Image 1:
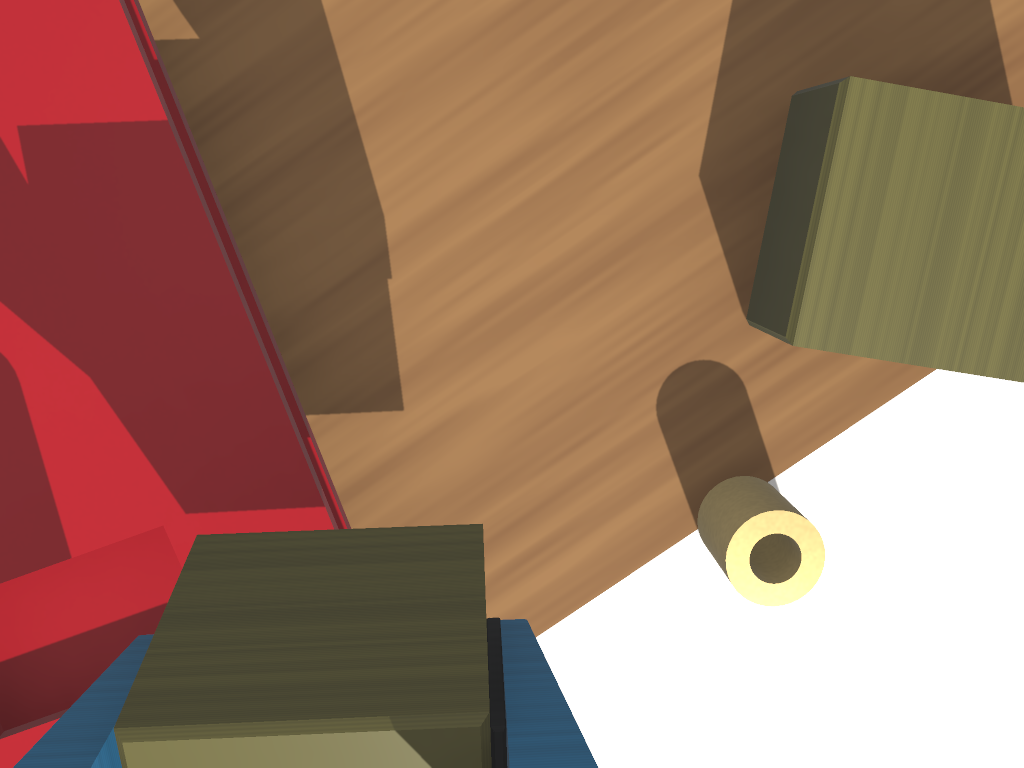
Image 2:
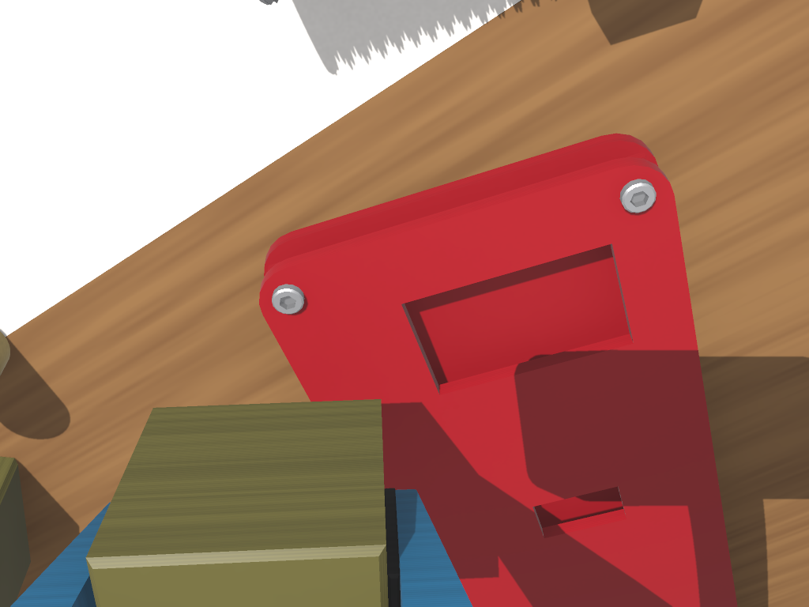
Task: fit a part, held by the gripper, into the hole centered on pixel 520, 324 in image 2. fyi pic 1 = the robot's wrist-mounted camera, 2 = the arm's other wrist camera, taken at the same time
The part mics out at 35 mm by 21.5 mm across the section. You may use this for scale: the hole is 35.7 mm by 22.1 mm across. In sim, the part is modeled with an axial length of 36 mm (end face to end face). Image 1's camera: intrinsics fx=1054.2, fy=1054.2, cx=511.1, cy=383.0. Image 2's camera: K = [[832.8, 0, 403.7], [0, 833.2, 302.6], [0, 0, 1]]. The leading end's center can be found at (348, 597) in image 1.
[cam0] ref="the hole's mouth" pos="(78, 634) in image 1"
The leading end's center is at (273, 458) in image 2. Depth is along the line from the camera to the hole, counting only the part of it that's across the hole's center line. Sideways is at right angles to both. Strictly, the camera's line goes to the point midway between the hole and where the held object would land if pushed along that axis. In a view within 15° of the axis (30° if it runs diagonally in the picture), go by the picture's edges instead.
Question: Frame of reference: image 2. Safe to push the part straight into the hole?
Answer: Not yet. Swing the part's back end 13° to the far side, pivoting on its leading end. Twist it 18° counterclockwise, as seen from its back end. Shift the part 42 mm right and 10 mm to the near side. Then push it straight in.
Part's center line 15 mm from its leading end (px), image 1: (335, 674)
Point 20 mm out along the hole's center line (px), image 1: (22, 700)
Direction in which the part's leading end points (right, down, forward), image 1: [-0.04, -0.40, 0.91]
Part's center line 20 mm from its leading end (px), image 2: (259, 541)
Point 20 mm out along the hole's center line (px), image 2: (539, 405)
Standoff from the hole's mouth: 19 mm
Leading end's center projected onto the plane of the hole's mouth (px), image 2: (283, 380)
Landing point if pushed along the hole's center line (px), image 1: (361, 548)
